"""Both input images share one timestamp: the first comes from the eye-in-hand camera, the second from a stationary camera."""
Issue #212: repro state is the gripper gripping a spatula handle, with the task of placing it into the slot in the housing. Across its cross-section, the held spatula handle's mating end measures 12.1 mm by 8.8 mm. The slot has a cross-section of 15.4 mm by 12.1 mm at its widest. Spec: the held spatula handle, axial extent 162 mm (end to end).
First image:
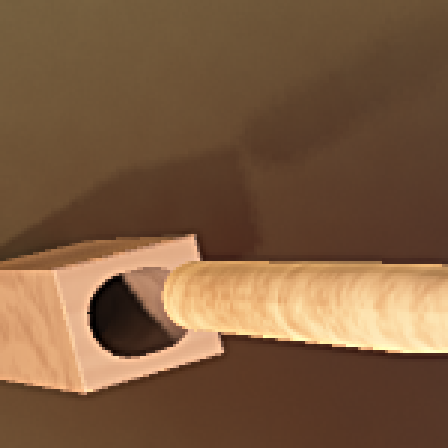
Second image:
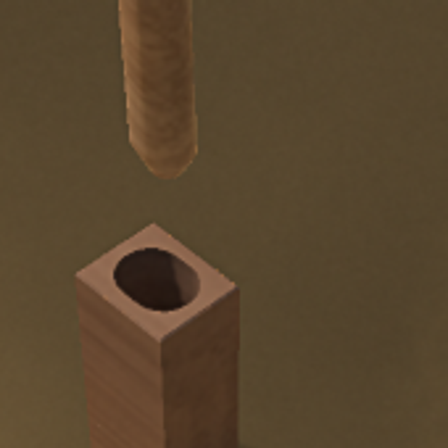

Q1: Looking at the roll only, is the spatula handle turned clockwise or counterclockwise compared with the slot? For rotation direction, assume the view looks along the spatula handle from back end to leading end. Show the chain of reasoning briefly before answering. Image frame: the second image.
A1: Across its leading end, its midline runs from (149, 169) to (179, 157)
Matched to the slot, that would run from (151, 171) to (177, 155)
So it's rolled about 15° clockwise
Answer: Clockwise
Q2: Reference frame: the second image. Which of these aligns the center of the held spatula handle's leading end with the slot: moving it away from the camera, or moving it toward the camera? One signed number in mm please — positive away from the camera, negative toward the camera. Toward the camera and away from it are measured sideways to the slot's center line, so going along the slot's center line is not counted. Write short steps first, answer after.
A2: The second image: leading end at (164, 163), slot at (156, 279)
The first image: leading end at (198, 295), slot at (141, 312)
Let g be the gap along the axis, d the offset away from the second image's camera, and s the offset to the right in the second image
s ≈ 2.0 mm
In the second image it looks 17.7 mm out along the axis: 0.7 g + 0.71 d = 17.7
In the first image it looks 6.9 mm out along the axis: 0.33 g - 0.86 d + 0.38 s = 6.9
Solving: g = 23.4 mm, d = 1.8 mm
Answer: -1.8
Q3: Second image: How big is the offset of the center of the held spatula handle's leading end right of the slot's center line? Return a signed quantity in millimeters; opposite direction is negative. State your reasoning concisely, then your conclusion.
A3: Leading end at (164, 163), slot at (156, 279)
Gap along the axis ≈ 23.3 mm
Pushed straight in, it lands at (168, 271)
Its miss has a component of 11.9 px right
Scale that way ≈ 6.05 px/mm
Offset = 11.9 / 6.05 = 2.0 mm
Answer: +2.0
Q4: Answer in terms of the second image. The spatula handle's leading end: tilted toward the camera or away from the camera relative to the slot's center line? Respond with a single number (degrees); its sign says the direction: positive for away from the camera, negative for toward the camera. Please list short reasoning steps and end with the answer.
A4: If it were straight, the spatula handle would be seen about 48° from end-on
It's seen about 48° from end-on
Its back end leans 48 - 48 = 0°
Answer: 0
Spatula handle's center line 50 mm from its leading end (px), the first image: (370, 305)
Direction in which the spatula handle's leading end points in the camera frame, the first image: [-0.57, -0.03, 0.82]
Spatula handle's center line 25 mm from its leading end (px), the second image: (156, 29)
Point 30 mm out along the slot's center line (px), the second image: (150, 138)
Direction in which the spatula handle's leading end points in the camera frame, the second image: [0.01, 0.56, 0.83]
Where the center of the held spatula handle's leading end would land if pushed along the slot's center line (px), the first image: (136, 294)
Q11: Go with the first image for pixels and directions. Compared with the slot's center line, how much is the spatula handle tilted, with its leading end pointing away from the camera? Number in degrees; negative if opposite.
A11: +1
